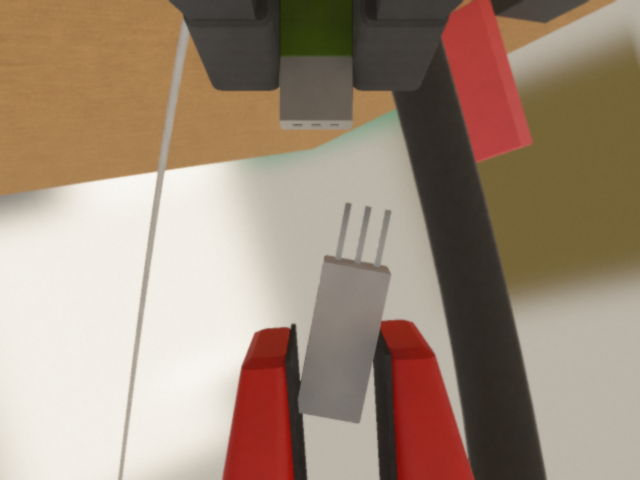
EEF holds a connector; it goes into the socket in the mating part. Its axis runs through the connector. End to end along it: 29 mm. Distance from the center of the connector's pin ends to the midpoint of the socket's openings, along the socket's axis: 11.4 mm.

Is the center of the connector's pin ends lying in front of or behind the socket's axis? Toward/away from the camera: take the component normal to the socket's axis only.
in front
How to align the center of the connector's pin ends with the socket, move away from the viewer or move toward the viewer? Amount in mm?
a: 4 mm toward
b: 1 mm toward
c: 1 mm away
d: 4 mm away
d
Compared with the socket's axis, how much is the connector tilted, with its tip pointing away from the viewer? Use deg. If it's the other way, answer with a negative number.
-11
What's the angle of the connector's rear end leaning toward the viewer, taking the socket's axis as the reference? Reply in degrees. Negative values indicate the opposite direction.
-11
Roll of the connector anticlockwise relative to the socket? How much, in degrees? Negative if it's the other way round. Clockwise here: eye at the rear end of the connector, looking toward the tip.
1
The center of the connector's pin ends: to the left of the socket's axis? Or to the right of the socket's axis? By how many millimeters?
right, 7 mm
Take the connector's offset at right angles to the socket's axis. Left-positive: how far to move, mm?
7 mm
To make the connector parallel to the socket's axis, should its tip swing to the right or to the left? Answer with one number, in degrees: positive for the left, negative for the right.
11
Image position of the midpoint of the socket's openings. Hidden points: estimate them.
(316, 125)
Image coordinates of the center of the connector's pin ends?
(368, 206)
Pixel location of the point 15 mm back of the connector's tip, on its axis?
(346, 318)
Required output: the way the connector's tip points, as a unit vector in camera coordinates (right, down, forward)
[0.18, -0.97, -0.17]
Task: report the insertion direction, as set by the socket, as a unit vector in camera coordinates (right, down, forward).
[0.00, -1.00, 0.03]
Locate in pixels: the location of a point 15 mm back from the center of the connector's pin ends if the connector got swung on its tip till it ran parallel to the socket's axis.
(368, 325)
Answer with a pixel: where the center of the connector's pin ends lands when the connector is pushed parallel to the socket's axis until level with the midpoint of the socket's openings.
(368, 116)
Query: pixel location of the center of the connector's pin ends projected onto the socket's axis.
(316, 209)
